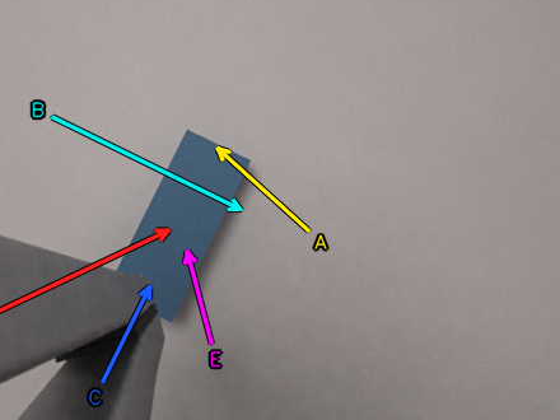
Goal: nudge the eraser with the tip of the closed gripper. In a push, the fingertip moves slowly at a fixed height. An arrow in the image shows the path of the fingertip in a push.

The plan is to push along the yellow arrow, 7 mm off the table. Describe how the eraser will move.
It slides, and turns counterclockwise by about 30° (seen from above).
